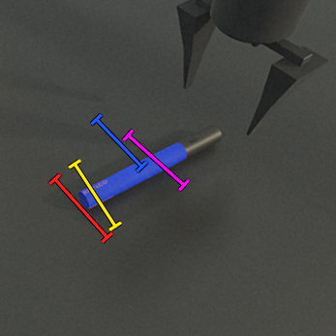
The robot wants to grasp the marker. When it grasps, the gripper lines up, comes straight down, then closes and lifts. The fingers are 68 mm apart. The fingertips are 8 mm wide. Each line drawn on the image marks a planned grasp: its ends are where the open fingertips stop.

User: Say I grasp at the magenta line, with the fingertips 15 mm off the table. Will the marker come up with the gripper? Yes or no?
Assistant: No
